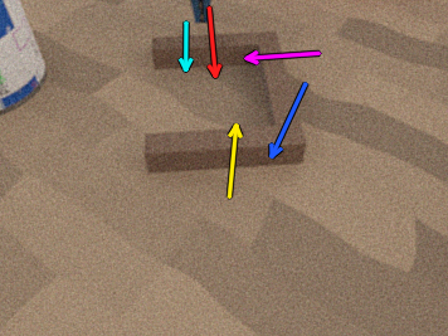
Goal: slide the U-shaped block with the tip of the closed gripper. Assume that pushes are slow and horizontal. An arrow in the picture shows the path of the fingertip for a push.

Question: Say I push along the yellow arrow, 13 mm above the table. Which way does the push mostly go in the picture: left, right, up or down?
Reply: up

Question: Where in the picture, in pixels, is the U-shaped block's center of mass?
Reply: (236, 93)

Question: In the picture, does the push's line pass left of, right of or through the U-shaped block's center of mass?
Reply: Through it

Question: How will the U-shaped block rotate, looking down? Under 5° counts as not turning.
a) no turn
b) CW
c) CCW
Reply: a
